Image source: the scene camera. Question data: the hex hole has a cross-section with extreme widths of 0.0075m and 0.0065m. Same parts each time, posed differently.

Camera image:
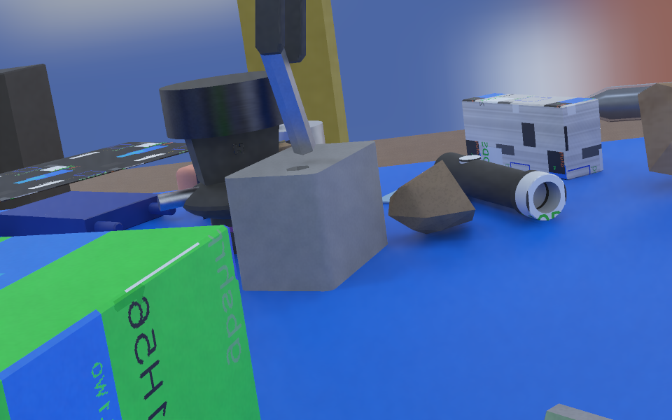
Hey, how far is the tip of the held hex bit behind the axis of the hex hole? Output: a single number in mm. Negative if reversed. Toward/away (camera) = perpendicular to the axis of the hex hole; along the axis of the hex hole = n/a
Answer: 8
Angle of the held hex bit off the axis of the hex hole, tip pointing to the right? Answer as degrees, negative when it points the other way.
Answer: 9
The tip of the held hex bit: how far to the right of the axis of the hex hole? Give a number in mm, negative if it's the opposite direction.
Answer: 3
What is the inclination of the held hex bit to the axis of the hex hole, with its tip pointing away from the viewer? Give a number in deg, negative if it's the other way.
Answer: 19
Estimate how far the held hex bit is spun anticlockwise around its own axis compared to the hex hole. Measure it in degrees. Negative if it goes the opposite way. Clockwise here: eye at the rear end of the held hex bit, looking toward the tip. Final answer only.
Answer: -23

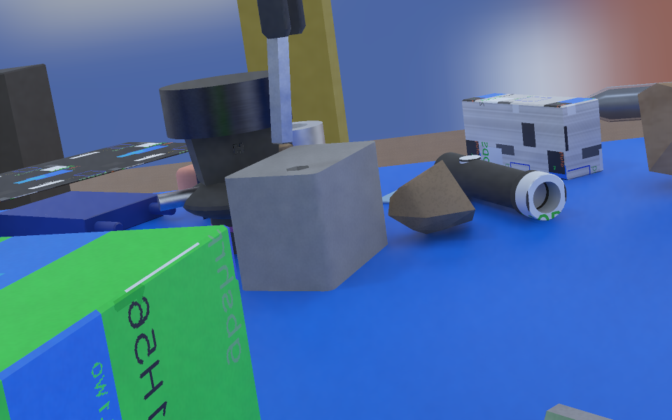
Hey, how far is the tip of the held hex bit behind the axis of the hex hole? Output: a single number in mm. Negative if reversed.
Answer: -1
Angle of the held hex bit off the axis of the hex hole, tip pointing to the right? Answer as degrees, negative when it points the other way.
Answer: -6
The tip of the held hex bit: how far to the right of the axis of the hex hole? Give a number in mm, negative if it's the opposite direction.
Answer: -3
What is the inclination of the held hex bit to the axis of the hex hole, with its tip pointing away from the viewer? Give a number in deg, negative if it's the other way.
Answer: -1
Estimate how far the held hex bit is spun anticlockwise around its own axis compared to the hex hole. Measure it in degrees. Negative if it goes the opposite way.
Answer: -4

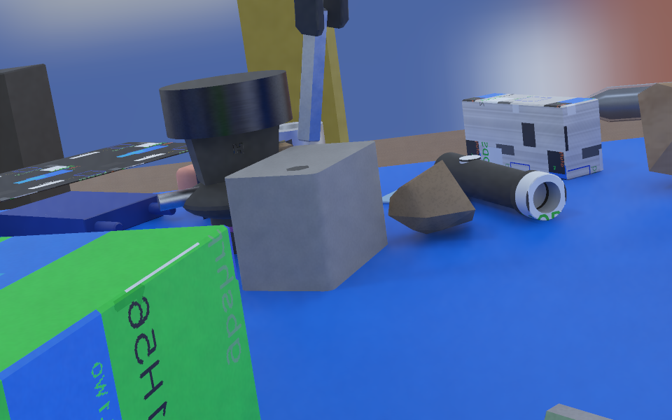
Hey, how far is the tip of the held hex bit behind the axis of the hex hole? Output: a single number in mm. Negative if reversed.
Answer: -10
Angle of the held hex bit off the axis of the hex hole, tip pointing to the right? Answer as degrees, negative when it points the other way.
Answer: -11
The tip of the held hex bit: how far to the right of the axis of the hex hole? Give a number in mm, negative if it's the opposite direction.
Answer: 4
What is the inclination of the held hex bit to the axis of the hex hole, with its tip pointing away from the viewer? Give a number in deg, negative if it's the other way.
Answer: 1
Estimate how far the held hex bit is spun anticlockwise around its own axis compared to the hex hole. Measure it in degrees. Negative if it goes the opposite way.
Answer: -3

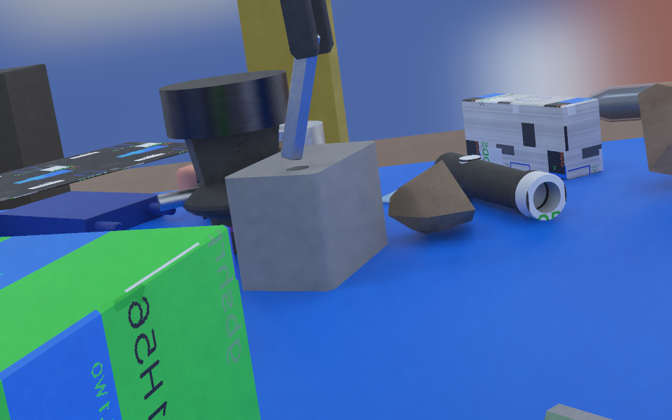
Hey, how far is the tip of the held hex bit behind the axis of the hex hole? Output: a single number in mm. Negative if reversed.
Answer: -1
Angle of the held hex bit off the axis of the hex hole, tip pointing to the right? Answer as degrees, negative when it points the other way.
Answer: -16
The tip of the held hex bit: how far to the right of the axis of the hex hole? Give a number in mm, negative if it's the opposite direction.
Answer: -1
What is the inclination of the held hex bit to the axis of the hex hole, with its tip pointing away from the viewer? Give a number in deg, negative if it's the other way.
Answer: 8
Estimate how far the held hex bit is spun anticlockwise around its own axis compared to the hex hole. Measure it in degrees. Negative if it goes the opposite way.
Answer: -1

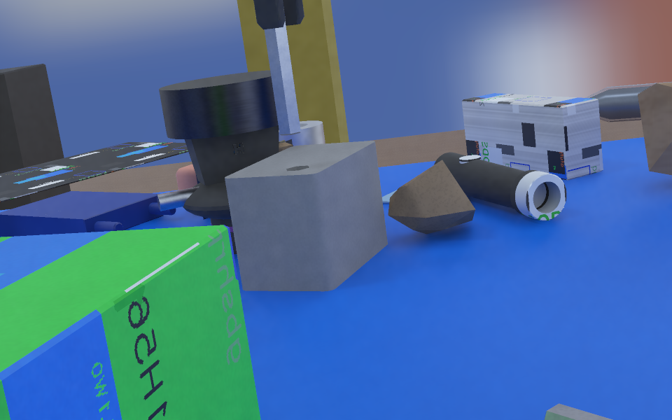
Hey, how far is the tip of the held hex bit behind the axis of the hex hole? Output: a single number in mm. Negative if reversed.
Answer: -1
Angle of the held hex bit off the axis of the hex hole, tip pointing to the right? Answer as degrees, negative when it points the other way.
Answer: 0
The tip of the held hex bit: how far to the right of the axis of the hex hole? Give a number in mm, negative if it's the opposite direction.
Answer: -1
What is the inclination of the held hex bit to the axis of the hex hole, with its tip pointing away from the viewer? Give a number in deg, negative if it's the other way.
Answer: 0
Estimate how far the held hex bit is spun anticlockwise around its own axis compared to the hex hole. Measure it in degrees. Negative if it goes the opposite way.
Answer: -4
